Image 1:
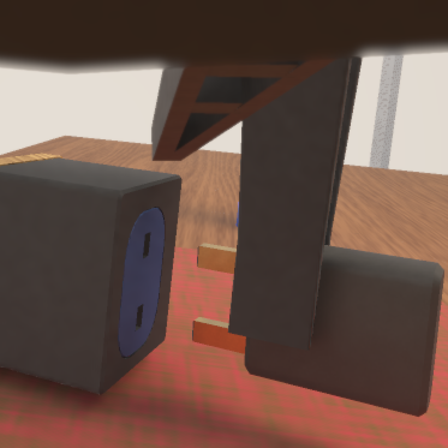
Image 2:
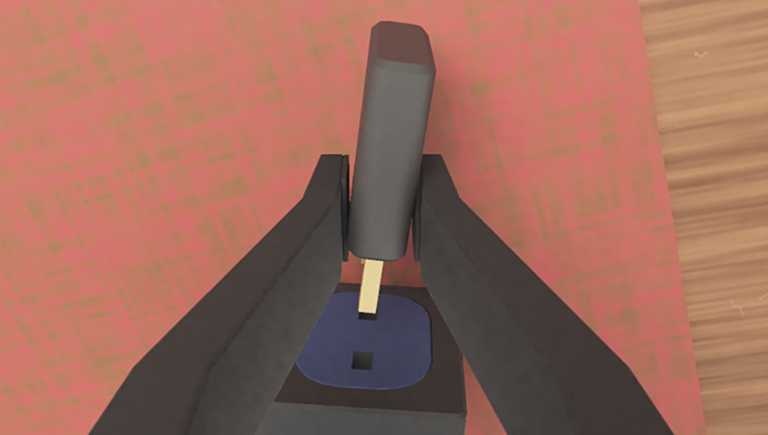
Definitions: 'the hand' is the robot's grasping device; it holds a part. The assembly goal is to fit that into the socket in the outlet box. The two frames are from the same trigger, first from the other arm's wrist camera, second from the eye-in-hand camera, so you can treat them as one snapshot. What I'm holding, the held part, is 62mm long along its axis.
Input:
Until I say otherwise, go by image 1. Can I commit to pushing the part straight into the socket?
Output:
No. Tilt the part's back end 5° further from the camera, pivoting on its leading end. Turn it 3° clockwise, as seen from its back end. Then guide it straight in.

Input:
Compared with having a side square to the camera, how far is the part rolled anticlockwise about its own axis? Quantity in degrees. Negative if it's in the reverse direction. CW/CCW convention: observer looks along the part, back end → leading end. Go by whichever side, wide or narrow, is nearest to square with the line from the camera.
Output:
18
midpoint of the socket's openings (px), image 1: [143, 281]
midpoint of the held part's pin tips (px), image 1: [196, 292]
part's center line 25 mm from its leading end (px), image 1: [284, 309]
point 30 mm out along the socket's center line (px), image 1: [244, 302]
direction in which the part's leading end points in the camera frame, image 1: [-0.85, -0.10, 0.51]
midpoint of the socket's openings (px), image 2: [365, 335]
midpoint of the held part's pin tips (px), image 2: [367, 281]
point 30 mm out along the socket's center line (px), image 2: [369, 233]
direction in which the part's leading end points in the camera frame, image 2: [-0.13, 0.89, 0.45]
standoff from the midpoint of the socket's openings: 16.4 mm
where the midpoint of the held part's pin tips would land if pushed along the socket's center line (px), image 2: [365, 335]
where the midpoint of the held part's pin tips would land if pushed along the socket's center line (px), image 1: [143, 281]

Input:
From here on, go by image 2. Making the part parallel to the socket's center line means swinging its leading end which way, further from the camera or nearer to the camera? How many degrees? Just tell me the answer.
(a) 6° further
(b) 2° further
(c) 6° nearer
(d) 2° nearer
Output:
d

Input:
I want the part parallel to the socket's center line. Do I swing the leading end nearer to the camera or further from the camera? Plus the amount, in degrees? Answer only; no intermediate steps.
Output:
2° nearer
